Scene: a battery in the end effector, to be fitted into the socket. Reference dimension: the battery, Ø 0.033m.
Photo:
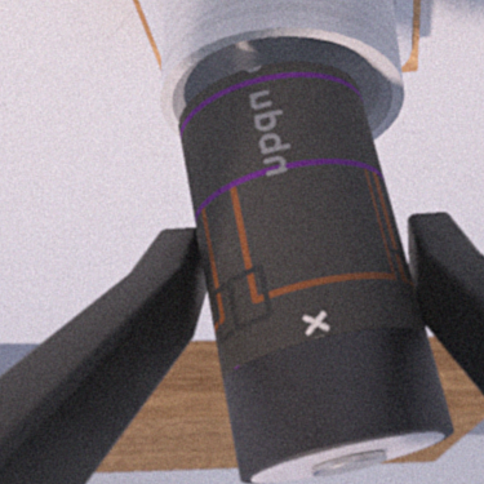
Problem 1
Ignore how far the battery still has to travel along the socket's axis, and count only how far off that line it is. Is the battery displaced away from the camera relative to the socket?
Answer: No
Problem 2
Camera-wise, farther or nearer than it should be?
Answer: Nearer
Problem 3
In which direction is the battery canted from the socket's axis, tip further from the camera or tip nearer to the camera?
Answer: Nearer
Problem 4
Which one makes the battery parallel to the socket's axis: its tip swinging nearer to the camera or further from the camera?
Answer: Further
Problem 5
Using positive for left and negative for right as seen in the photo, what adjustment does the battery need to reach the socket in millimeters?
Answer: -2 mm
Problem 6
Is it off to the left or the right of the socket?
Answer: left
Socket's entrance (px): (283, 105)
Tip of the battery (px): (270, 113)
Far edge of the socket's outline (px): (284, 156)
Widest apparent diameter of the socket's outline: 197 px
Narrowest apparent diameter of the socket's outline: 111 px
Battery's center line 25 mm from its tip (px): (298, 241)
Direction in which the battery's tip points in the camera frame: [-0.21, -0.89, 0.40]
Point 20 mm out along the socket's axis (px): (287, 203)
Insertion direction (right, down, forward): [-0.05, -0.89, 0.46]
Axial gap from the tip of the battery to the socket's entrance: 3 mm
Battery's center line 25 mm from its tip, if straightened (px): (274, 240)
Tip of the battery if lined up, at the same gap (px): (283, 118)
